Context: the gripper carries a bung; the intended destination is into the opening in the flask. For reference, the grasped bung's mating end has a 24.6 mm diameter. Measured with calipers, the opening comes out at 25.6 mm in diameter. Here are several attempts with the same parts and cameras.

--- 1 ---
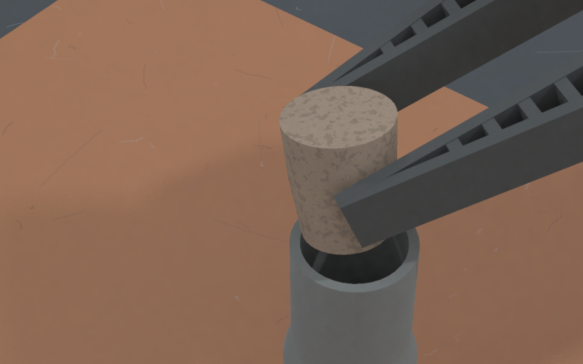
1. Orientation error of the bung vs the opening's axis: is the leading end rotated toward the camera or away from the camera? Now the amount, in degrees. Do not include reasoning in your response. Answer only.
toward, 10 deg
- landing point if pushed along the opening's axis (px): [345, 237]

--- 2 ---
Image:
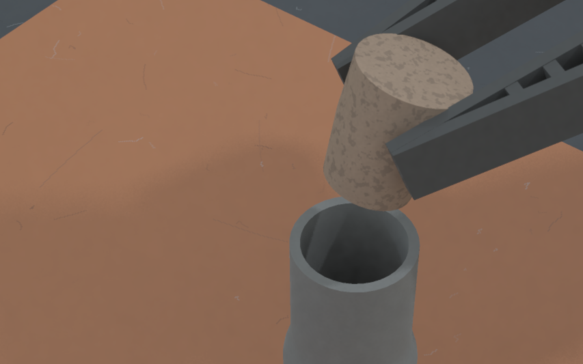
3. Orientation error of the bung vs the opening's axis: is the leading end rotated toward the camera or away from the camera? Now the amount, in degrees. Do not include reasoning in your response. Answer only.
toward, 8 deg
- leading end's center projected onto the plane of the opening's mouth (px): [364, 241]

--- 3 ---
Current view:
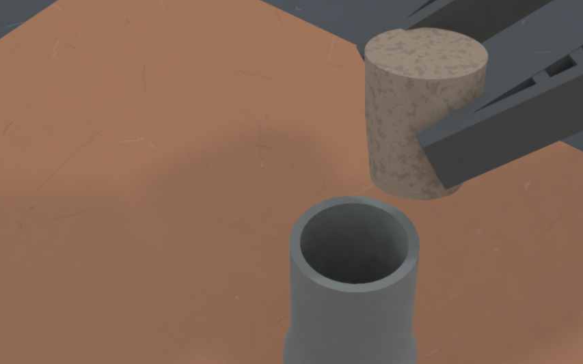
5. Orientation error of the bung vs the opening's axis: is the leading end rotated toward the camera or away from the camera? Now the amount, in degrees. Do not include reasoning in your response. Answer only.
toward, 15 deg
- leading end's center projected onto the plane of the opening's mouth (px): [411, 235]

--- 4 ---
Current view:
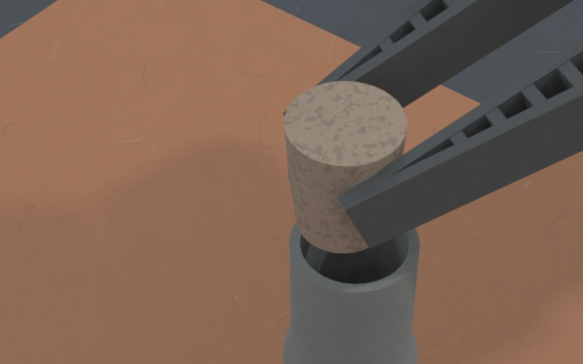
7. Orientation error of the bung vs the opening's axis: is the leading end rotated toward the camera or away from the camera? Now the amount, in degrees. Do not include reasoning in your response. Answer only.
away, 1 deg
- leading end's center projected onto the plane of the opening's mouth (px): [341, 246]

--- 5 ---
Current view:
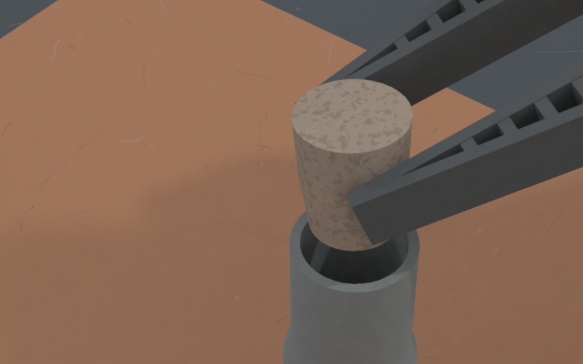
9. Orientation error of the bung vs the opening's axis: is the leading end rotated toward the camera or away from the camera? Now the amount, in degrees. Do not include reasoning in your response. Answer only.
toward, 4 deg
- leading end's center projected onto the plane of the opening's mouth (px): [353, 241]

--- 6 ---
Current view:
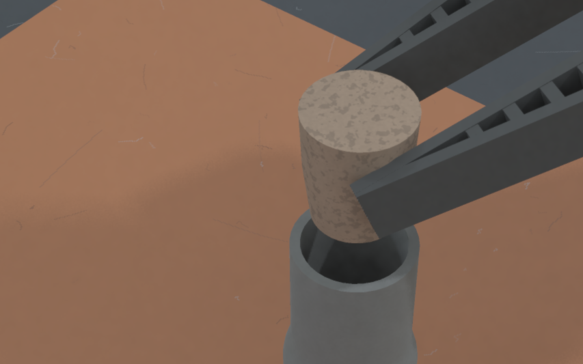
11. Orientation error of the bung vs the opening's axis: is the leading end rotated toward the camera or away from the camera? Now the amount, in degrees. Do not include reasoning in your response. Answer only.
0 deg
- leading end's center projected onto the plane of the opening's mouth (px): [354, 242]

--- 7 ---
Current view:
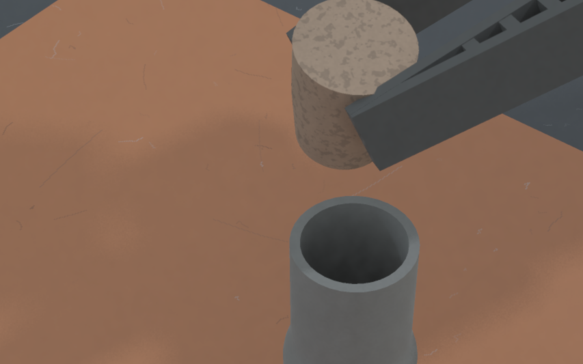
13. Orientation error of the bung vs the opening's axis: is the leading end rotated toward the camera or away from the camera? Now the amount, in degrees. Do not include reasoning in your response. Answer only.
away, 11 deg
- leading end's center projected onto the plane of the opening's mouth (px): [339, 212]

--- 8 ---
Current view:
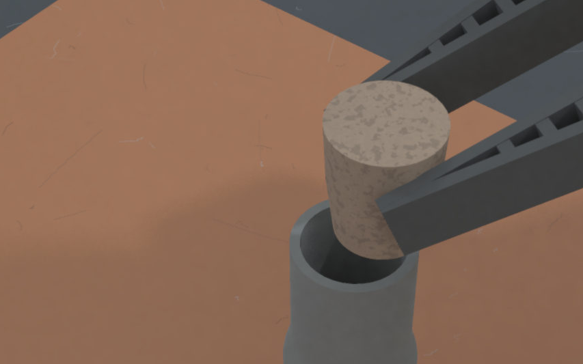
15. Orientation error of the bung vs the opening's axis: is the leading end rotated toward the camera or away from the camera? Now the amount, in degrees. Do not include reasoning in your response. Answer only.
0 deg
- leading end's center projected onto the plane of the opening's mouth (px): [377, 271]
